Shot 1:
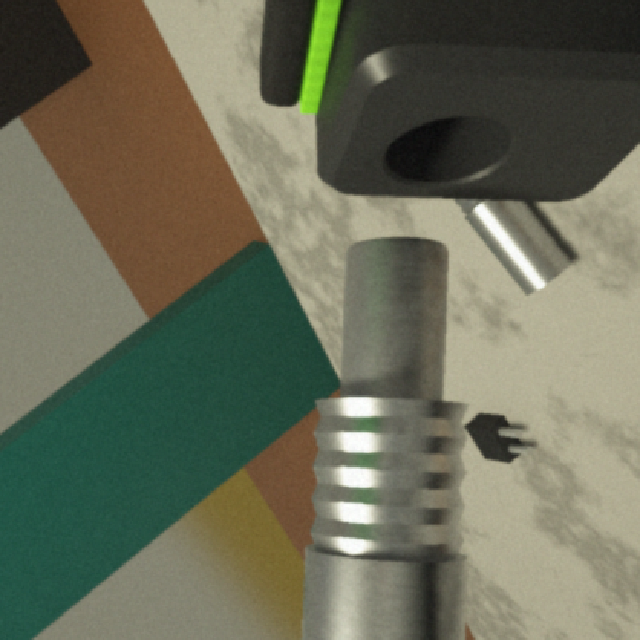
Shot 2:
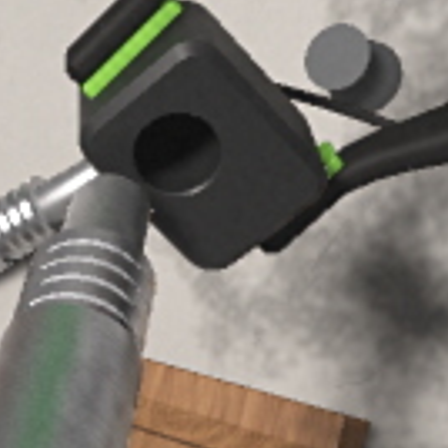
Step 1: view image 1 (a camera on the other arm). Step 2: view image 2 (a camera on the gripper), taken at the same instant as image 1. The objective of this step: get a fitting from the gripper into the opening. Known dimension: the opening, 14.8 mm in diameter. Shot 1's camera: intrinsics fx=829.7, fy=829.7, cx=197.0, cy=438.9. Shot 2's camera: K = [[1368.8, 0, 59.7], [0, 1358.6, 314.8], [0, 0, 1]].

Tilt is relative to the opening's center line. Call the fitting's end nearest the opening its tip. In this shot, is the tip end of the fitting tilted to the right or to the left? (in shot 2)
It's tilted to the right.
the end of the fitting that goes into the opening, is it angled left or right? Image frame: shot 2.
right
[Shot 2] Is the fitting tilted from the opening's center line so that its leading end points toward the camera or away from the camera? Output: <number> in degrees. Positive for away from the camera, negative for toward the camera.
-6
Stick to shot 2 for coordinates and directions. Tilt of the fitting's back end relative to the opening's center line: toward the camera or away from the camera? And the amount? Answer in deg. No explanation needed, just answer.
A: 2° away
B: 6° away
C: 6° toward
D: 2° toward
B
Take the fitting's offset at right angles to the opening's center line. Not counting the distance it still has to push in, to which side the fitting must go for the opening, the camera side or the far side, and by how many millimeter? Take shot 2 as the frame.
To the camera side, 5 mm.
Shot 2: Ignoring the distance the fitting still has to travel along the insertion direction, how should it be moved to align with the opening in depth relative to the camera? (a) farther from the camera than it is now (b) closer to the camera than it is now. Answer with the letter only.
b
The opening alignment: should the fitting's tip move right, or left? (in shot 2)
Right
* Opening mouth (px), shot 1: (447, 154)
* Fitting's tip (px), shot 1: (396, 248)
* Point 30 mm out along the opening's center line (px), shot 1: (464, 390)
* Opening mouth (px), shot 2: (177, 155)
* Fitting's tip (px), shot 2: (111, 206)
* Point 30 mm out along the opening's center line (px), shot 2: (191, 237)
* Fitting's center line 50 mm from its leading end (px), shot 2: (59, 402)
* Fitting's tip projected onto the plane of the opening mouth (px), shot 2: (110, 189)
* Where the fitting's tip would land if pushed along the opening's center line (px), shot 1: (394, 204)
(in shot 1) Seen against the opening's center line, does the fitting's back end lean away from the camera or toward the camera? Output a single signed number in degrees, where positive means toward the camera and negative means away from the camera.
-11
